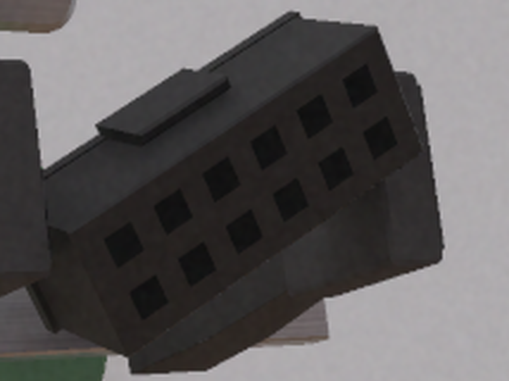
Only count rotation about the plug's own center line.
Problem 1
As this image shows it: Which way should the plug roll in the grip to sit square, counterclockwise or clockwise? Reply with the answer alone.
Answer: Clockwise
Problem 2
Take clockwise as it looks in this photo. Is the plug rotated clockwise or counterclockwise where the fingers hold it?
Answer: Counterclockwise
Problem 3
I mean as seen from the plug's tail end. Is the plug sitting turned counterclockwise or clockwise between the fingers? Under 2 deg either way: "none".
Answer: Clockwise
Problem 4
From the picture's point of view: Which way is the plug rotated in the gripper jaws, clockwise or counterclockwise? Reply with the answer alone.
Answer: Counterclockwise
